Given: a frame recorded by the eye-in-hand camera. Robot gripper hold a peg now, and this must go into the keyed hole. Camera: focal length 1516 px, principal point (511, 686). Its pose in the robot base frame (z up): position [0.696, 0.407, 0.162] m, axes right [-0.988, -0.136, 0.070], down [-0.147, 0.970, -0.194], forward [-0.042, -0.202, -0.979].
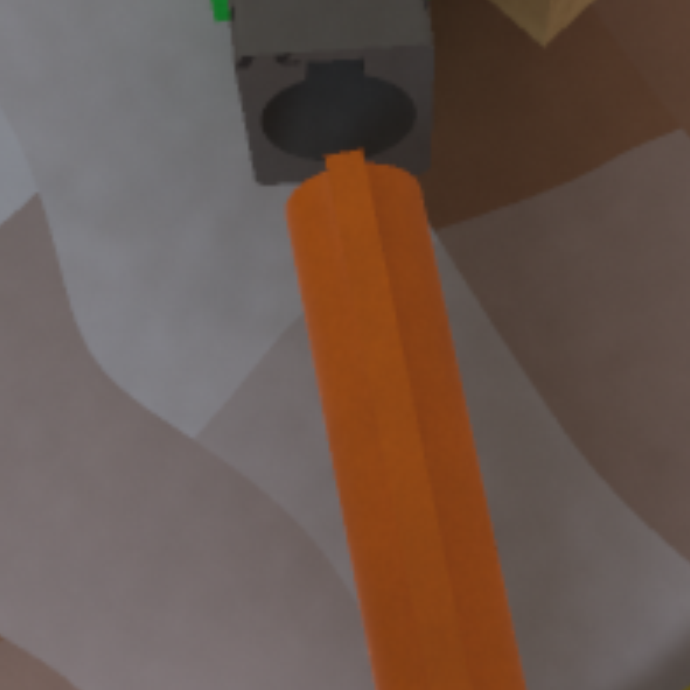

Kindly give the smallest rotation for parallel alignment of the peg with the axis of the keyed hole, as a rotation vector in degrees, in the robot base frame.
[-2, -1, -5]

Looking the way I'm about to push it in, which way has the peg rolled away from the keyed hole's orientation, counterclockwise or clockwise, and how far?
Counterclockwise, 4°.

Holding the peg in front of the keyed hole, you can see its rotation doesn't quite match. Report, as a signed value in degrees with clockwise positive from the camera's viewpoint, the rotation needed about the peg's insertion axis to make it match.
+4 degrees

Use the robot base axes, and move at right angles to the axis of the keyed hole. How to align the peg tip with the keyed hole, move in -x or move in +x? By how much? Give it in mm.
+x, 0.5 mm

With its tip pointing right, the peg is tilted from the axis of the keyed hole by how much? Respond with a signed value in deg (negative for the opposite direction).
-5

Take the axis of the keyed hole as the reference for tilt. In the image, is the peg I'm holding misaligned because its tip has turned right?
No

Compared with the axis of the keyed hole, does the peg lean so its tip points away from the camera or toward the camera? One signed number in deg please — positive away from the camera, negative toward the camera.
2

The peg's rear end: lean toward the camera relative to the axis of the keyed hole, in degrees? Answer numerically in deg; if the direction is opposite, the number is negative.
2

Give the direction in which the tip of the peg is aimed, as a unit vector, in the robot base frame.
[0.33, -0.94, -0.04]

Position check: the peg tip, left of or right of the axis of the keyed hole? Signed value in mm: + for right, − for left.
0.5
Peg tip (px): (353, 203)
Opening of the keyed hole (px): (339, 119)
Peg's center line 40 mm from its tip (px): (430, 588)
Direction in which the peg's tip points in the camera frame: [-0.20, -0.96, 0.21]
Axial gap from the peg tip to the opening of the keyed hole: 8.9 mm
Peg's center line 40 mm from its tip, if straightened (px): (396, 597)
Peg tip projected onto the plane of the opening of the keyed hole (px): (344, 121)
